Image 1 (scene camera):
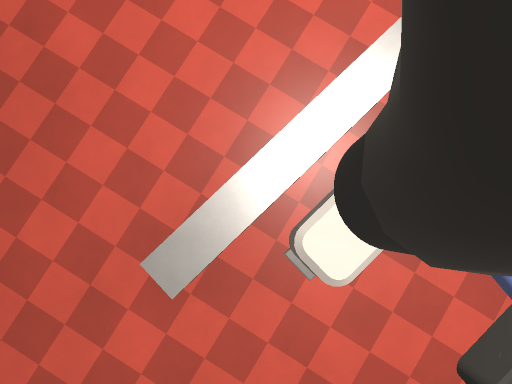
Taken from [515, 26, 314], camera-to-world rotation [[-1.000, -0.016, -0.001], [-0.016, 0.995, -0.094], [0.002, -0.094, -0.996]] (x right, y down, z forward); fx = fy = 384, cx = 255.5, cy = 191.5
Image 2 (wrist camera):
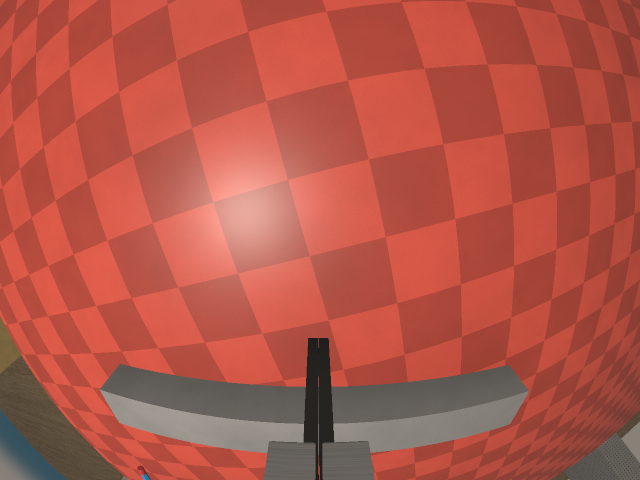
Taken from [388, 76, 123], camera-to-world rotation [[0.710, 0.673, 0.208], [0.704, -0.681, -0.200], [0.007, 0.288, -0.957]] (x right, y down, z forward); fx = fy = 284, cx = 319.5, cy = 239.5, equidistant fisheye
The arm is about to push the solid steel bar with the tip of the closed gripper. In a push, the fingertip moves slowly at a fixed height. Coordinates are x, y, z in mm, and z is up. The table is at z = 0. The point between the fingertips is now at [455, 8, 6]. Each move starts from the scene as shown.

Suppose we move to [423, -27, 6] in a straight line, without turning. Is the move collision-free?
Yes

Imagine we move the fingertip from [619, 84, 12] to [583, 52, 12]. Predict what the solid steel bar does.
It slides along with almost no turn.

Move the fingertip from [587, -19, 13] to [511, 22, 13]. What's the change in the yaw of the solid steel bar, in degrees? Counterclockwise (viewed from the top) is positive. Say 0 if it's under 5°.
18

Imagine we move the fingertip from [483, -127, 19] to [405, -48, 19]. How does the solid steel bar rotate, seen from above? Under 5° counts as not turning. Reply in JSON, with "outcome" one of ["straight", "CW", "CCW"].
{"outcome": "CW"}

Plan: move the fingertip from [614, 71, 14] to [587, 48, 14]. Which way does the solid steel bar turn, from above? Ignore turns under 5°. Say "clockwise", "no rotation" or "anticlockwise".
no rotation

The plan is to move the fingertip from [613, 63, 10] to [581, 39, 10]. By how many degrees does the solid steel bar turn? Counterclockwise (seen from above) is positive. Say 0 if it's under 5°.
0

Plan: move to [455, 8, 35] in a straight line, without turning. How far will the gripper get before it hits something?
All the way

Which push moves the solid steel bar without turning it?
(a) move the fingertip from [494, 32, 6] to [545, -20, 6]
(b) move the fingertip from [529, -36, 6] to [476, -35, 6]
(b)
